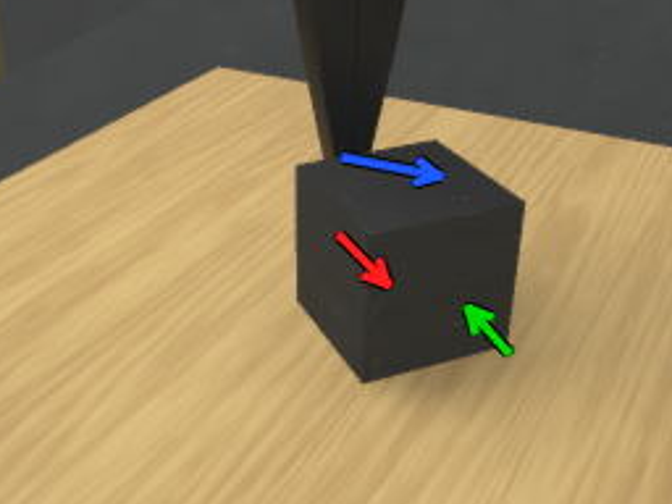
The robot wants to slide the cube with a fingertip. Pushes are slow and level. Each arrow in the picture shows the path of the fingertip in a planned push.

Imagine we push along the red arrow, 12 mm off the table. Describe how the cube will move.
It slides along with almost no turn.
